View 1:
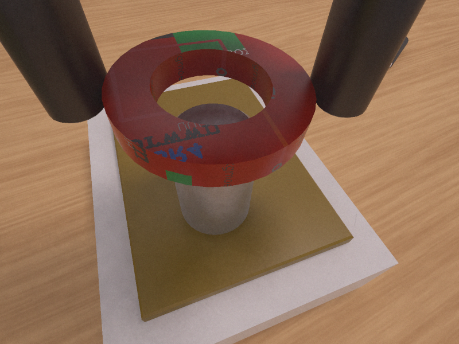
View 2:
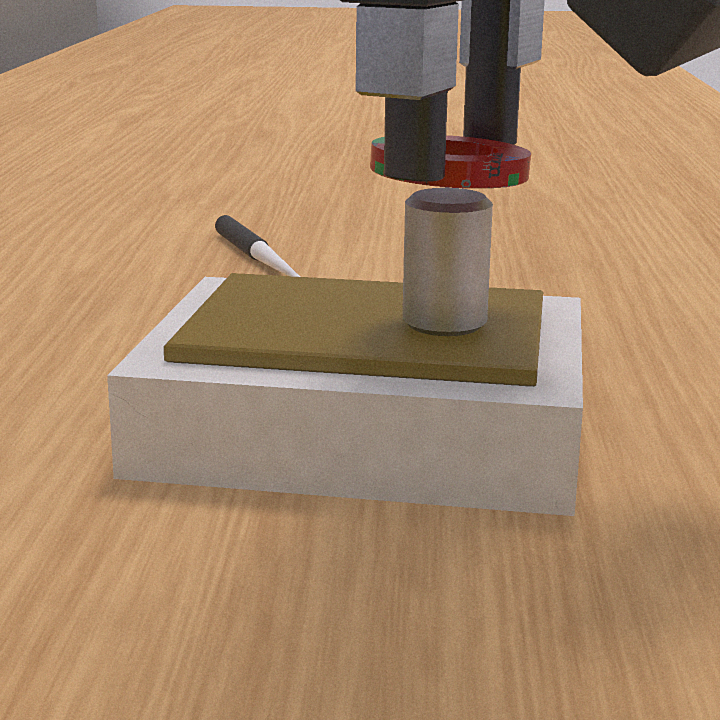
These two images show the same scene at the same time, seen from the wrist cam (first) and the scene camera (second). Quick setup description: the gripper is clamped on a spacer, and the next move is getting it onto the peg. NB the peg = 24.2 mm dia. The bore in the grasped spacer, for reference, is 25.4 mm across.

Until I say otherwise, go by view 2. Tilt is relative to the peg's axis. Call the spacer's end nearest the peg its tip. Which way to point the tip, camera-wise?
Away from the camera.

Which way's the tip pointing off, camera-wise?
Toward the camera.

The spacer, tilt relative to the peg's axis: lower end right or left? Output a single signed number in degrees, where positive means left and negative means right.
3

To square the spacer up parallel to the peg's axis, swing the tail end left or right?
left
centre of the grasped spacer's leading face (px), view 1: [211, 108]
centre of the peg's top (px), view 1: [212, 129]
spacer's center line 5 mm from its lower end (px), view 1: [212, 90]
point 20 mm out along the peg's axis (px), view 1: [210, 50]
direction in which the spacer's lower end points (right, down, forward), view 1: [-0.07, 0.58, 0.81]
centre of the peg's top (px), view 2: [449, 195]
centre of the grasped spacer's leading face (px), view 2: [449, 172]
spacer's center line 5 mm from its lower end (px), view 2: [450, 154]
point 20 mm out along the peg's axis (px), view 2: [451, 122]
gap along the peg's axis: 6.2 mm
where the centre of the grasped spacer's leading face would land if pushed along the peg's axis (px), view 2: [448, 195]
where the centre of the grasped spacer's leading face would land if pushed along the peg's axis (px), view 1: [212, 128]
